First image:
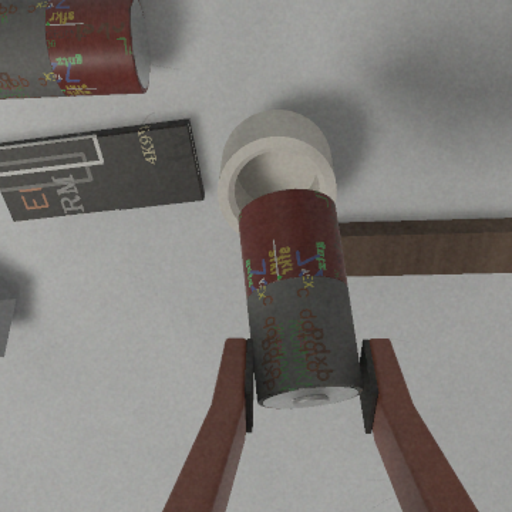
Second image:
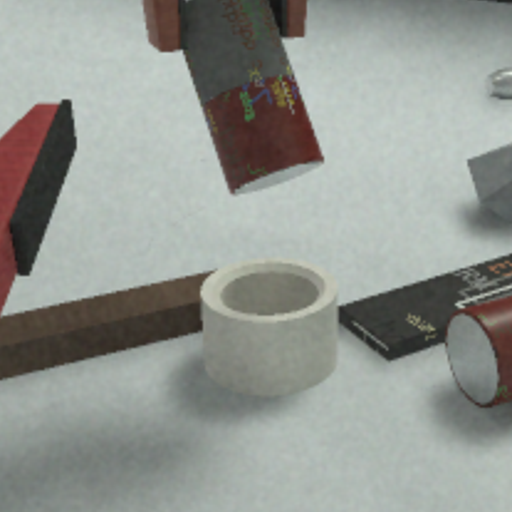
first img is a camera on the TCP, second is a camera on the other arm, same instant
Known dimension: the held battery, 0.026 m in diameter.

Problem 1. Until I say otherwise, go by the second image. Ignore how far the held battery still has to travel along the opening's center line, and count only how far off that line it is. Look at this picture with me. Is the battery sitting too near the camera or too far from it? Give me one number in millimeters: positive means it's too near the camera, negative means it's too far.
+13.7 mm
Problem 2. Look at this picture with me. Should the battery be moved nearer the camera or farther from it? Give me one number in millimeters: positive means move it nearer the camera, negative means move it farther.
-13.7 mm
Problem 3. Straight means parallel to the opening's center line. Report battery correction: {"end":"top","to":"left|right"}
{"end":"top","to":"right"}
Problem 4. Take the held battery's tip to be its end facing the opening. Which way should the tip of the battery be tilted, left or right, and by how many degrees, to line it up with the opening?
Left, 17 degrees
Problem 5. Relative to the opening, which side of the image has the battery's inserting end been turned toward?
Right
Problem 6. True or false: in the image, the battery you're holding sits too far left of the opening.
False
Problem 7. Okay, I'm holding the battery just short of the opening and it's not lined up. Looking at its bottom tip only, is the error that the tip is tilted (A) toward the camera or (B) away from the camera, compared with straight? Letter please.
A
